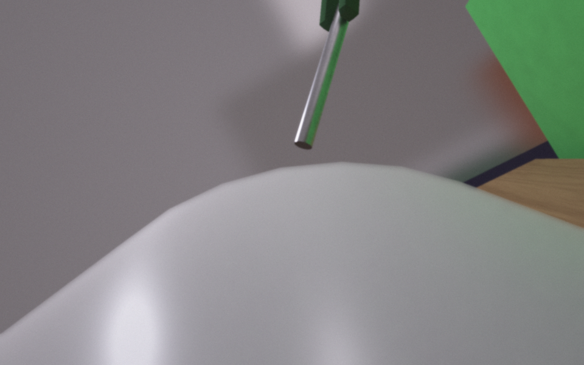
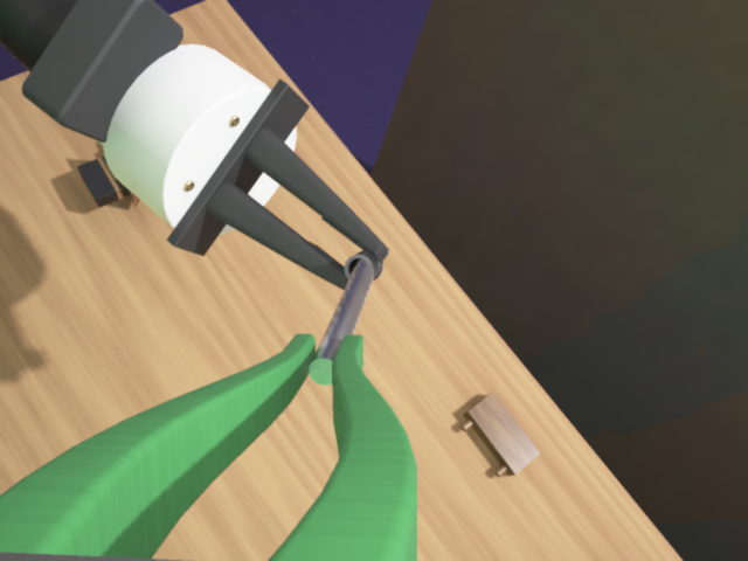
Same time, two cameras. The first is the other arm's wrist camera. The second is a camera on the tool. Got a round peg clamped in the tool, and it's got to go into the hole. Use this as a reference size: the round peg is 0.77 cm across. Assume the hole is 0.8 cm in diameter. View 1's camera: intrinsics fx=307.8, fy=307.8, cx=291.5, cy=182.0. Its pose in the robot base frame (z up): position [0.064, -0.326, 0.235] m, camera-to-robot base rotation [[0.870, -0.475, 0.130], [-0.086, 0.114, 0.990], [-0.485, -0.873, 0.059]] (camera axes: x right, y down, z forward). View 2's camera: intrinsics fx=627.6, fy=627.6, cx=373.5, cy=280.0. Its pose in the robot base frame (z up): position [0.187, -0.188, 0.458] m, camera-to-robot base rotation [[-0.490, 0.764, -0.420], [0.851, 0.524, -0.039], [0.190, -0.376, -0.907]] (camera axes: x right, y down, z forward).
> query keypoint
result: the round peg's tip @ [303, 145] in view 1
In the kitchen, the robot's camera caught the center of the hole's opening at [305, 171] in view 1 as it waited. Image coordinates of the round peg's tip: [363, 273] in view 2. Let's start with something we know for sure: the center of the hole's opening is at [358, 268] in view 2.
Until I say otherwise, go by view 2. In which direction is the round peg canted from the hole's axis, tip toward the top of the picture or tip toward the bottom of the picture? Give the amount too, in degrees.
18 deg up
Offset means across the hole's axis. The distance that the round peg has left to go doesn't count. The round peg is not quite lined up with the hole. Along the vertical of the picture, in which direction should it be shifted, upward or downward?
Upward
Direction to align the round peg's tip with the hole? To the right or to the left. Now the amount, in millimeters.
3.1 mm left
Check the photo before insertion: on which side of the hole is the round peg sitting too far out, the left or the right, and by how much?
The right, 3.1 mm
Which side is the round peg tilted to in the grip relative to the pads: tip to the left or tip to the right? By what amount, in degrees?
3 deg right
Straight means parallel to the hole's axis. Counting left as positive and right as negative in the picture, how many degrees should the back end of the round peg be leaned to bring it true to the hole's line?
-3°
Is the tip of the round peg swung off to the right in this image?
Yes.
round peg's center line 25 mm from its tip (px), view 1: [318, 94]
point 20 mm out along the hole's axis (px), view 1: [305, 123]
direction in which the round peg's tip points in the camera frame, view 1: [-0.28, 0.93, -0.25]
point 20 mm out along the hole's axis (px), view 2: [352, 270]
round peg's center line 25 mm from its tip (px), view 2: [353, 299]
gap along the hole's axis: 11.5 mm
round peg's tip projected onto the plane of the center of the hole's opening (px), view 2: [366, 271]
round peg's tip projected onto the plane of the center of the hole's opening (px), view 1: [303, 172]
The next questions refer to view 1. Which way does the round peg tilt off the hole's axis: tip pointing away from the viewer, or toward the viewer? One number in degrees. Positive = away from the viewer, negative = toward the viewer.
-9
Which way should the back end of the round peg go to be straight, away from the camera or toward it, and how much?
Toward the camera, 9 degrees.
